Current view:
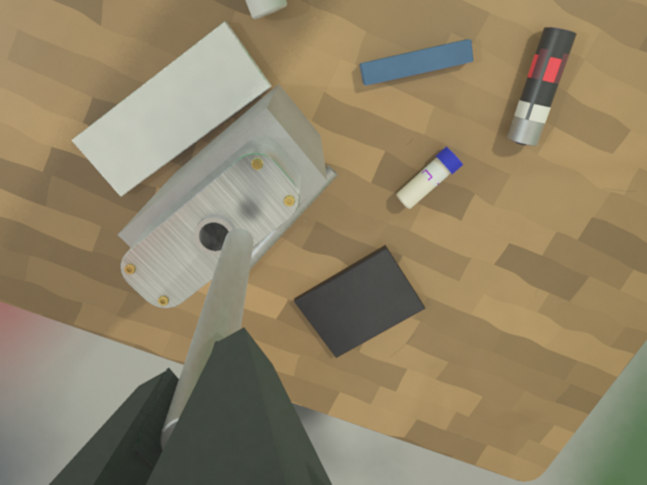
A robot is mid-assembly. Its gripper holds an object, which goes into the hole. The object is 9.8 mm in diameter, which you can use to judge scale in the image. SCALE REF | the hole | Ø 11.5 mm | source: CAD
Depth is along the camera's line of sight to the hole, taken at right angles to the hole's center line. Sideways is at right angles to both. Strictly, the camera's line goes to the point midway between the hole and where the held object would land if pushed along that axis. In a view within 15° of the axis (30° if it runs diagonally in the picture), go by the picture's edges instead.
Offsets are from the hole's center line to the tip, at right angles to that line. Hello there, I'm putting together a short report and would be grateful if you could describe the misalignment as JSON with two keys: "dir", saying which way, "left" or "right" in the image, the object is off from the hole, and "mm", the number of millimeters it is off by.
{"dir": "right", "mm": 8.7}

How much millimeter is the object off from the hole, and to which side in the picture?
8.7 mm to the right

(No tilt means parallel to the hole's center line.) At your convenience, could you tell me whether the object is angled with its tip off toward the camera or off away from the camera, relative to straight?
Away

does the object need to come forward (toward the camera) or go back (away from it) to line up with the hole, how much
back, 7.3 mm

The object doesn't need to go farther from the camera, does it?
Yes, it does.

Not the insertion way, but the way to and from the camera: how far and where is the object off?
7.3 mm too close to the camera
